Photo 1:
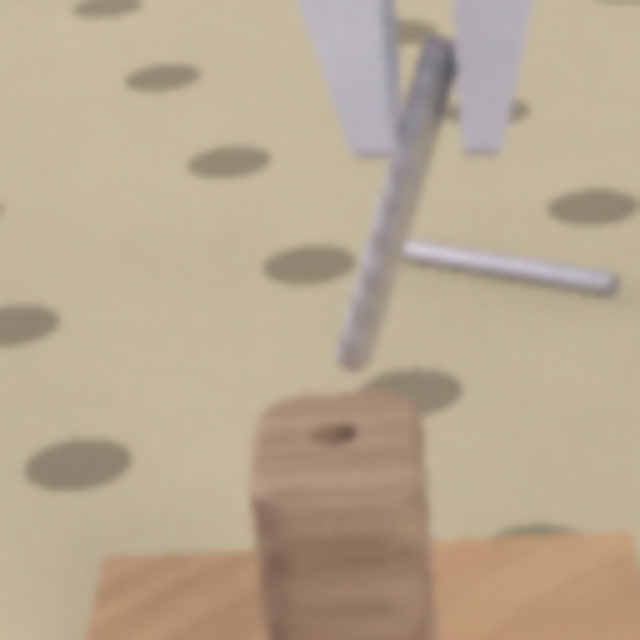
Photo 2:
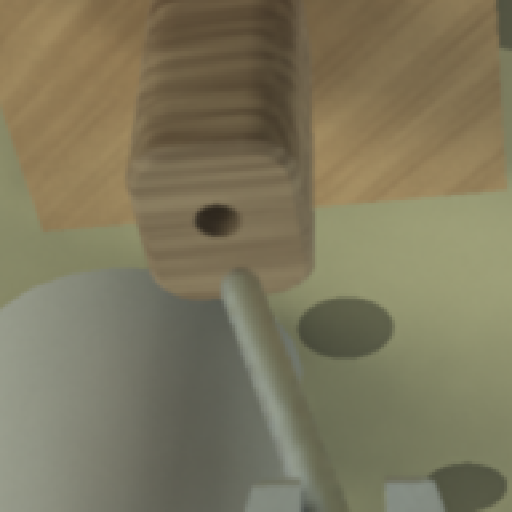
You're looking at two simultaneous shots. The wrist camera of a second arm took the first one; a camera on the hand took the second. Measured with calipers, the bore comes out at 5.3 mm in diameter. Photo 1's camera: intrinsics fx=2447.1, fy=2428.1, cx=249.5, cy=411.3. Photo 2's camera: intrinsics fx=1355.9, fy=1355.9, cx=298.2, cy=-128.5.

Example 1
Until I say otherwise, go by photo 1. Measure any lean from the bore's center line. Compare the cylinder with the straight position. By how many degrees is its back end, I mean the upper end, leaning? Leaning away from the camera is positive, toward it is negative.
-3°
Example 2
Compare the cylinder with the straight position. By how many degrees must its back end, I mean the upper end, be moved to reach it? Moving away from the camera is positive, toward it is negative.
+3°
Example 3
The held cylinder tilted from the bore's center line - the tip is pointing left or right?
left
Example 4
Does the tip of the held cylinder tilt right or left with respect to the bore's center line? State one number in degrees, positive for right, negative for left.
-18
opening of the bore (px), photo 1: x=334, y=434
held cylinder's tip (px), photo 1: x=350, y=368
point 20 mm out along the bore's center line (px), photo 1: x=319, y=271
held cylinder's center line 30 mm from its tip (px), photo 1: x=420, y=124
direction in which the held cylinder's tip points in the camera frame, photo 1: [-0.22, 0.84, 0.50]
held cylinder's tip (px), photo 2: x=235, y=273
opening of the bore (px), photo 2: x=217, y=221
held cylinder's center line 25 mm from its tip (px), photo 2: x=314, y=483
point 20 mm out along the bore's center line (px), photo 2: x=208, y=379
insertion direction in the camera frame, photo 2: [0.00, -0.56, 0.83]
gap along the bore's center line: 8 mm
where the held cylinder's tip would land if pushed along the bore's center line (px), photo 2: x=237, y=215
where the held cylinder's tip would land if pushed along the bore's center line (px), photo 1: x=355, y=431
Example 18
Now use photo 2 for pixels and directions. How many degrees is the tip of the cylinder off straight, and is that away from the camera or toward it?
2°, away from the camera
